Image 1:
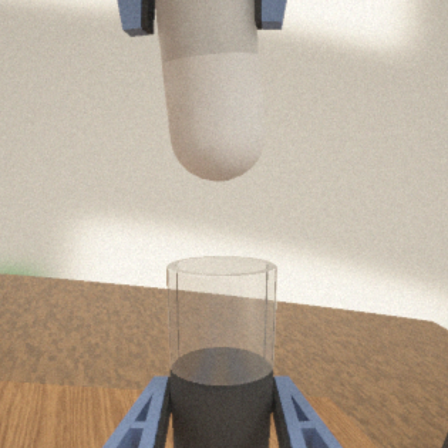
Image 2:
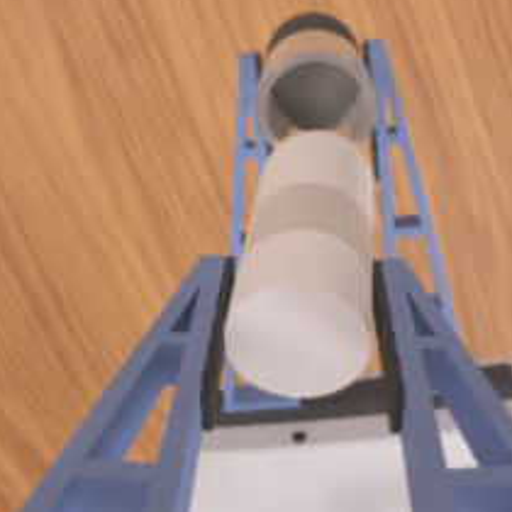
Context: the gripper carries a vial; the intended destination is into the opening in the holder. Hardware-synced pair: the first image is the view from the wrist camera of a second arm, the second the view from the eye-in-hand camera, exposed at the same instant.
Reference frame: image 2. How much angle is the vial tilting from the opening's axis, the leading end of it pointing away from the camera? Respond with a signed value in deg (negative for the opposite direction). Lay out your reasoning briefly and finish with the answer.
If it were straight, the vial would be seen about 19° from end-on
It's seen about 28° from end-on
Its rear end leans 28 - 19 = 9° farther from the camera, so its leading end points closer to the camera
=> -9
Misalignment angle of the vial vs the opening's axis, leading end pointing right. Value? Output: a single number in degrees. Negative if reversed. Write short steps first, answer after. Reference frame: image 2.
Leading end at (320, 160)
50 mm back along its center line: (301, 306)
If it were straight, that would be at (326, 265)
The difference has a component of 26.8 px left
At about 6.26 px/mm, that's 26.8 / 6.26 = 4.3 mm
Its rear end leans asin(4.3 / 50) = 5° that way, so its leading end points right
=> 5
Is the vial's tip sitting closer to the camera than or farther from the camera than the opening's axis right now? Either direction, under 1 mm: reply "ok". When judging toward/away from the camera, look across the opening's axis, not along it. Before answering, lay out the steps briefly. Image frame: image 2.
Image 2: leading end at (320, 160), opening at (316, 110)
Image 1: leading end at (222, 179), opening at (221, 264)
Let g be the gap along the axis, d the offset away from image 2's camera, and s the offset to the right in image 2
s ≈ 0.2 mm
In image 2 it looks 10.7 mm out along the axis: 0.27 g + 0.96 d = 10.7
In image 1 it looks 20.9 mm out along the axis: 0.98 g - 0.19 d - 0.01 s = 20.9
Solving: g = 22.3 mm, d = 4.9 mm
=> farther
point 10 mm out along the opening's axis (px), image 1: (222, 226)
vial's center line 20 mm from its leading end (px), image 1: (214, 99)
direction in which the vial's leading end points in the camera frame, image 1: [0.09, 0.88, 0.47]
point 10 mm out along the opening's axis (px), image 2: (316, 122)
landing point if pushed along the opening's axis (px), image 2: (318, 129)
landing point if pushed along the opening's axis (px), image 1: (221, 268)
